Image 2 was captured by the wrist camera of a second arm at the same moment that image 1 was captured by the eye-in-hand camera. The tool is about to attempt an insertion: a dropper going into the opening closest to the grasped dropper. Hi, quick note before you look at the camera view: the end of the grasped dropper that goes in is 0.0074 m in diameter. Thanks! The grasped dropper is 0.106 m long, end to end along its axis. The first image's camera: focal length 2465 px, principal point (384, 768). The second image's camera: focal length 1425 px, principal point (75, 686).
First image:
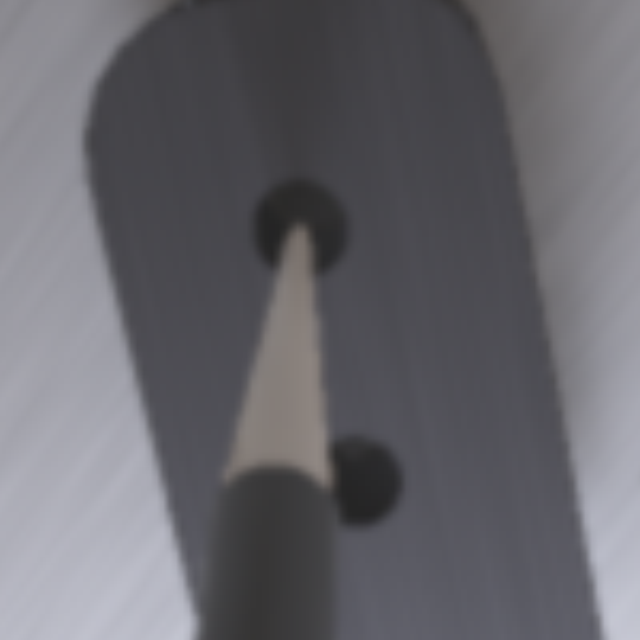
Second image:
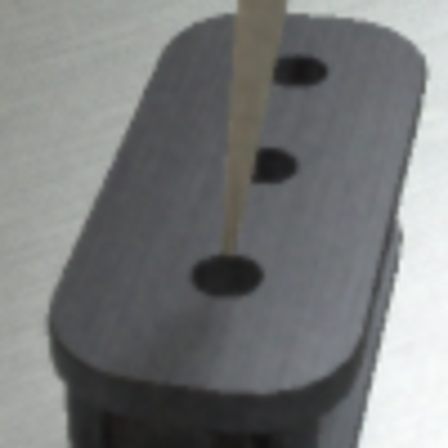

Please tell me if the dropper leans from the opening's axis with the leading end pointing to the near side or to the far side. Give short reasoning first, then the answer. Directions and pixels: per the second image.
If it were straight, the dropper would be seen about 55° from end-on
It's seen about 69° from end-on
Its back end leans 69 - 55 = 14° to the far side, so its leading end points to the near side
Answer: Near side
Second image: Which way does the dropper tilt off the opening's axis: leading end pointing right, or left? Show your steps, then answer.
Leading end at (228, 252)
20 mm back along its center line: (255, 54)
If it were straight, that would be at (235, 73)
The difference has a component of 19.6 px right
At about 10.45 px/mm, that's 19.6 / 10.45 = 1.9 mm
Its back end leans asin(1.9 / 20) = 5° that way, so its leading end points left
Answer: Left
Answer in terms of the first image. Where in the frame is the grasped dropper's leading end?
(298, 236)
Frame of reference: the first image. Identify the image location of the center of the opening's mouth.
(300, 229)
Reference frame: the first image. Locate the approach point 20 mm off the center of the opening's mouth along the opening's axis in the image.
(288, 272)
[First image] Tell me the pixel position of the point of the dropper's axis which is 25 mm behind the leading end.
(286, 382)
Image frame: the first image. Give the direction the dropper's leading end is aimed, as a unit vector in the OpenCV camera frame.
[0.01, -0.59, 0.81]
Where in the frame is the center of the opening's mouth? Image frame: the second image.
(227, 275)
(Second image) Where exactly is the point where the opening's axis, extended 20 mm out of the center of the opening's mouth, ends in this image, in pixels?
(233, 102)
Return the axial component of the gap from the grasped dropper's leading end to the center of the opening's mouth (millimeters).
2.8
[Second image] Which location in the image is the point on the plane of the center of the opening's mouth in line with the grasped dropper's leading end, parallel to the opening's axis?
(227, 275)
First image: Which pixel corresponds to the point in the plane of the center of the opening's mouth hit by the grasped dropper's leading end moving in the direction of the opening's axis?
(300, 231)
